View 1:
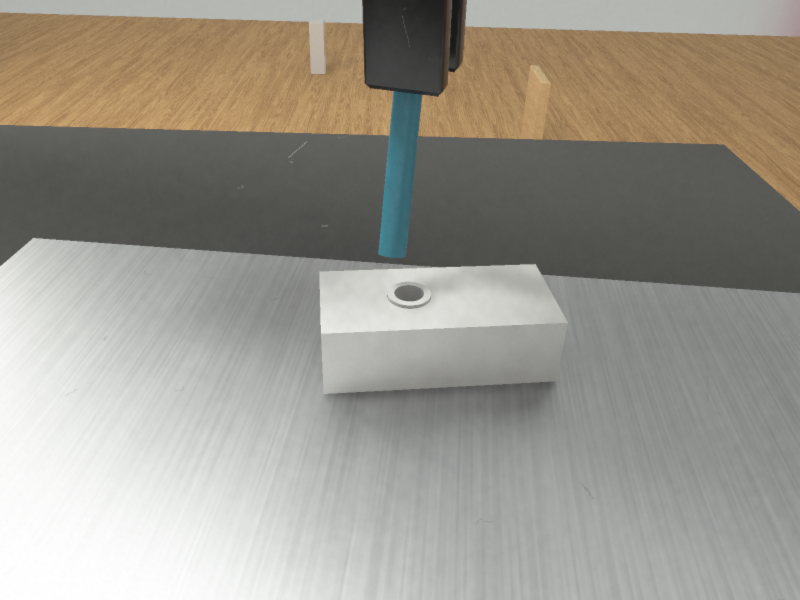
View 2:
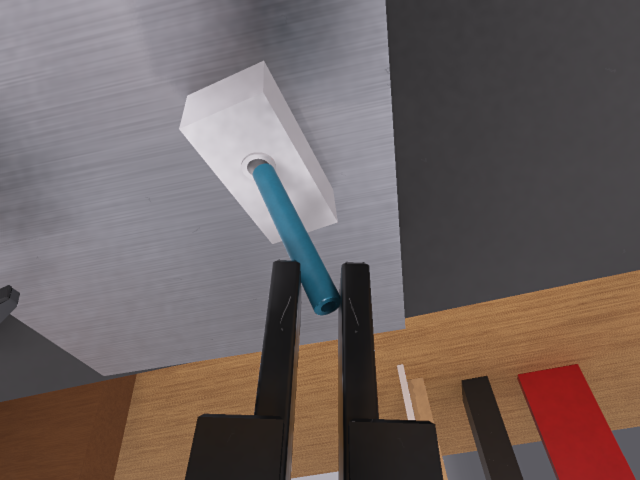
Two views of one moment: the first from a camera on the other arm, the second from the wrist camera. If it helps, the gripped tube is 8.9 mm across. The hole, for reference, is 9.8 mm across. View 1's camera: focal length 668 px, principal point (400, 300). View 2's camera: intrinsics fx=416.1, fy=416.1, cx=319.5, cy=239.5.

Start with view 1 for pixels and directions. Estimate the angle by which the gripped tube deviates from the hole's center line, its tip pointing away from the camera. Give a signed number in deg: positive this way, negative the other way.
-17

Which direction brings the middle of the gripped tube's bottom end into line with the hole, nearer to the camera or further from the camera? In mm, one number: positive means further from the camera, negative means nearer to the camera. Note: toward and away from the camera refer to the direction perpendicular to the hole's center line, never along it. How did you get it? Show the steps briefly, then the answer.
View 1: tip at (392, 254), hole at (409, 293)
View 2: tip at (263, 173), hole at (258, 168)
Let g be the gap along the axis, d the offset away from view 1's camera, and s the offset to the right in view 1
s ≈ -5.9 mm
In view 1 it looks 12.1 mm out along the axis: 0.84 g + 0.54 d + 0.01 s = 12.1
In view 2 it looks 1.9 mm across the axis (right is positive): 0.92 d + 0.38 s = 1.9
Solving: g = 11.6 mm, d = 4.5 mm
Answer: -4.5

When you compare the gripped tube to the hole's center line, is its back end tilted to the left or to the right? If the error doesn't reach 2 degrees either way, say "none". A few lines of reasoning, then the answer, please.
Tip at (392, 254)
30 mm back along its center line: (401, 160)
If it were straight, that would be at (394, 166)
The difference has a component of 6.4 px to the right
At about 3.3 px/mm, that's 6.4 / 3.3 = 1.9 mm
Its back end leans asin(1.9 / 30) = 4° that way, so its tip points to the left
Answer: Right

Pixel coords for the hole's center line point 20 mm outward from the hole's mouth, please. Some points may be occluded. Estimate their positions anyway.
(411, 238)

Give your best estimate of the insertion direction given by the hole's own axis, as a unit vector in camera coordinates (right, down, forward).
[-0.03, 0.83, 0.55]

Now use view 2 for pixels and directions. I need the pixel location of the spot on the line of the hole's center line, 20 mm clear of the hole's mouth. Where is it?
(257, 201)

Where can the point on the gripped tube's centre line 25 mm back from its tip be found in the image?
(284, 215)

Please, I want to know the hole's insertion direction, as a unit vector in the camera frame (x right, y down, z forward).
[-0.08, -0.76, 0.65]

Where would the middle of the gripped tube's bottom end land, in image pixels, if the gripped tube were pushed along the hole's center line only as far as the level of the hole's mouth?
(264, 154)

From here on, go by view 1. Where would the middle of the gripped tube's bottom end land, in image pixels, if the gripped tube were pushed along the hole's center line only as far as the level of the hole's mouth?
(391, 285)
